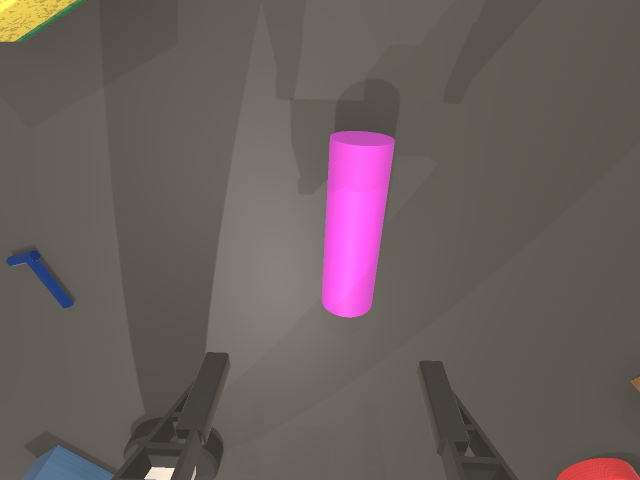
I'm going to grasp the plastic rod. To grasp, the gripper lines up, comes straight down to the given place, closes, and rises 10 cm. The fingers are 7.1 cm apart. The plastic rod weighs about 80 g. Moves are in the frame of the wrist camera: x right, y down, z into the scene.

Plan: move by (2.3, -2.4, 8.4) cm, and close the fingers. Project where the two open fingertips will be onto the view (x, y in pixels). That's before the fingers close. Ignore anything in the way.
(301, 275) and (416, 279)

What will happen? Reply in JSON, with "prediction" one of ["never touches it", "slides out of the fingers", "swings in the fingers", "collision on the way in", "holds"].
{"prediction": "holds"}
